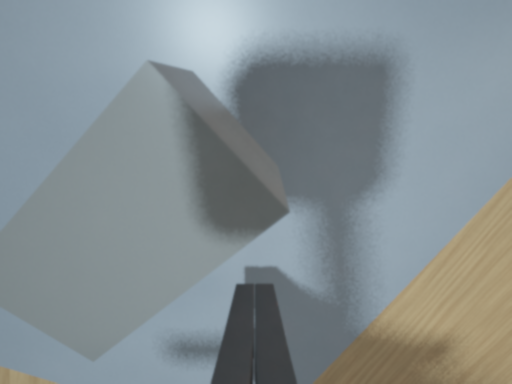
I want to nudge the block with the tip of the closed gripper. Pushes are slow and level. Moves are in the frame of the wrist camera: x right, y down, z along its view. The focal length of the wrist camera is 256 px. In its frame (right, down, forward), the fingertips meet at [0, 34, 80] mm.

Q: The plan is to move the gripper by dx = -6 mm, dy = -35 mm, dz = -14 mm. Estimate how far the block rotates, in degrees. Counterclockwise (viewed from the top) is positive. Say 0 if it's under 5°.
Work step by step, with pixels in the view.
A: The push goes from [254, 299] to [230, 186].
In the view, it goes mostly up.
The center of mass is at [143, 214]. Projected to the push's height, it's at [148, 209].
The push's line passes right of the center of mass.
Pushing up, right of the center of mass, turns it counterclockwise.
Answer: 26

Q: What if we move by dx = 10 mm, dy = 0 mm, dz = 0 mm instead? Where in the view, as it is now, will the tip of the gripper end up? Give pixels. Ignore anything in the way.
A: [287, 299]

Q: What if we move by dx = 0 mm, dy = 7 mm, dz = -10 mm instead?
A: [254, 340]

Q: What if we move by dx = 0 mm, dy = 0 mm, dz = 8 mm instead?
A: [254, 290]

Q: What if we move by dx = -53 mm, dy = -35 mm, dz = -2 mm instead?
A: [80, 188]
